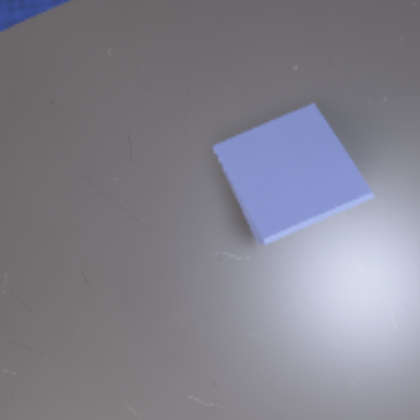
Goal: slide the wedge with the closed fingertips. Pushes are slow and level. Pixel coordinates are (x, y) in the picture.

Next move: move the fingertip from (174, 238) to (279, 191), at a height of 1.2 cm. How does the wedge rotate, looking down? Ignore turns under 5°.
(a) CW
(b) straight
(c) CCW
b

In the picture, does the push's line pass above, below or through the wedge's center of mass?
Through it

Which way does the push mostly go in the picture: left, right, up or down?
right
